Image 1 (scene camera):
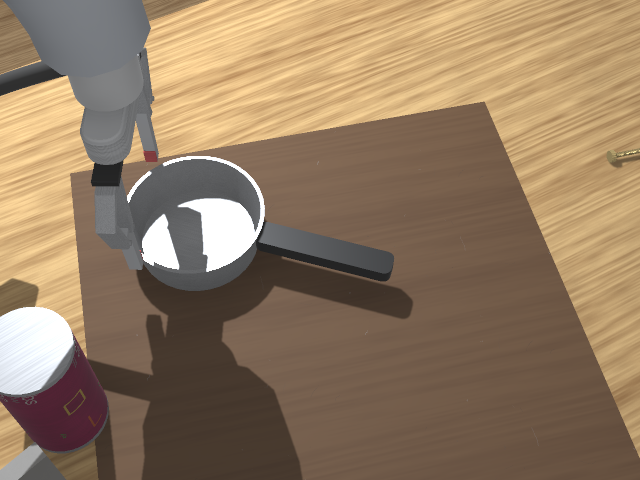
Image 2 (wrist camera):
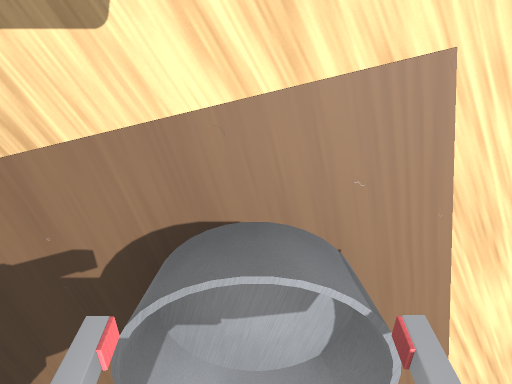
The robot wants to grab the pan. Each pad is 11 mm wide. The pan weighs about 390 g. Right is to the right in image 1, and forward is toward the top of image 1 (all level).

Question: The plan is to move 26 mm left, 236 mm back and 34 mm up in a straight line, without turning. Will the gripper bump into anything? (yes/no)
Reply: yes
